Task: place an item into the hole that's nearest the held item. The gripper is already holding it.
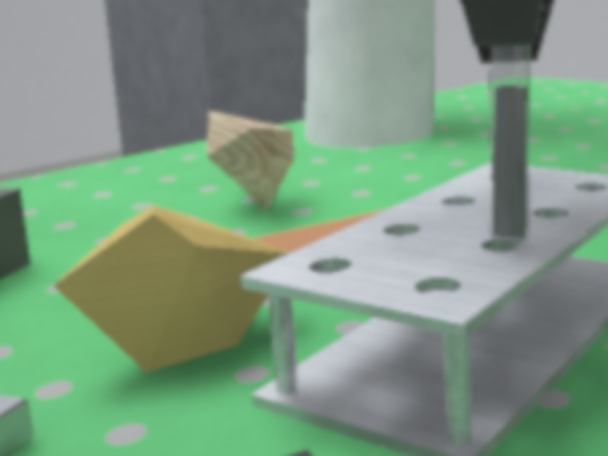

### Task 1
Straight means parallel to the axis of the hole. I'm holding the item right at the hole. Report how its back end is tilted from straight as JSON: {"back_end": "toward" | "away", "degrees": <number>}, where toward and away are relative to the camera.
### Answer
{"back_end": "away", "degrees": 15}

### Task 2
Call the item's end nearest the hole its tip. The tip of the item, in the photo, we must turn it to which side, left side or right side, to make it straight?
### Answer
right

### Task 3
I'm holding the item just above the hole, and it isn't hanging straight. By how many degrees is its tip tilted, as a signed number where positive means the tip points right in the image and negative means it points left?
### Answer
-2°

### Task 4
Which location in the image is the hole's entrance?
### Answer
(501, 244)

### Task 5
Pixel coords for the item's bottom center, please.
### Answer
(509, 239)

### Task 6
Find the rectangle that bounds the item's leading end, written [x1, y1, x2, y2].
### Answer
[491, 238, 526, 240]

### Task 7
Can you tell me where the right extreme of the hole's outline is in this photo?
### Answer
(521, 244)

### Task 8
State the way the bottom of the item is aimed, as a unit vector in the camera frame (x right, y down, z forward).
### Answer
[-0.01, 1.00, -0.06]

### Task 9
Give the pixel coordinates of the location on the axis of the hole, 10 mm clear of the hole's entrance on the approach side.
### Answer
(500, 203)

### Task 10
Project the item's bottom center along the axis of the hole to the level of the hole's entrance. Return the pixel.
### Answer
(509, 248)

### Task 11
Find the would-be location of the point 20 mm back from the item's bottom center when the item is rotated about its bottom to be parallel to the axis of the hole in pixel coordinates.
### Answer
(507, 154)
